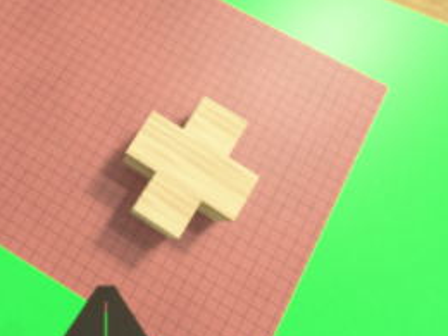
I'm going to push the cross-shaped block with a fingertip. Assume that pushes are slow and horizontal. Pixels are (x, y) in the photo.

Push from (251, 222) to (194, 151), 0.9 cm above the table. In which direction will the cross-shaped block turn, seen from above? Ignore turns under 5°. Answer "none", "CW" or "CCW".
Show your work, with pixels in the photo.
In the photo, it goes mostly up.
The center of mass is at (186, 168).
The push's line passes right of the center of mass.
Pushing up, right of the center of mass, turns it counterclockwise.
Answer: CCW
